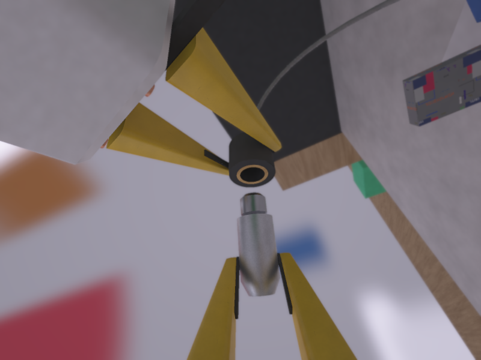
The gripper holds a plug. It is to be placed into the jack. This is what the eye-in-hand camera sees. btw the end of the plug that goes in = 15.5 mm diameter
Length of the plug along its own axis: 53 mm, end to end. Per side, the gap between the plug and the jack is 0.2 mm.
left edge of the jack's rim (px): (240, 176)
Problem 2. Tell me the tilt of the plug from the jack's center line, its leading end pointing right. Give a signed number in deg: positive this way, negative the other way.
0
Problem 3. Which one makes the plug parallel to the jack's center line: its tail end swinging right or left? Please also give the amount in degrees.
0 deg
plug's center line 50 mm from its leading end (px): (261, 287)
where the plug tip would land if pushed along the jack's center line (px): (250, 177)
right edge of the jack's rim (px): (264, 173)
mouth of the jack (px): (252, 174)
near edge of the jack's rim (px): (251, 167)
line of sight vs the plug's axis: 71 deg
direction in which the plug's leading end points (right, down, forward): [-0.08, -0.92, 0.39]
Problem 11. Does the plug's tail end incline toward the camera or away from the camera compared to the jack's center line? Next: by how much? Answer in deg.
away, 13 deg
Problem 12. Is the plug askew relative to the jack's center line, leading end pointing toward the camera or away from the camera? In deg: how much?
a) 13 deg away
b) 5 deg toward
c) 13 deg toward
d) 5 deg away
c
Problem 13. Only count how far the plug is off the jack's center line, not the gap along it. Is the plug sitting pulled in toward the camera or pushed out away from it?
Pushed out away from the camera, 2 mm.
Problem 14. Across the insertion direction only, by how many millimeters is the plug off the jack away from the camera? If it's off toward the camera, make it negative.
+2 mm
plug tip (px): (252, 195)
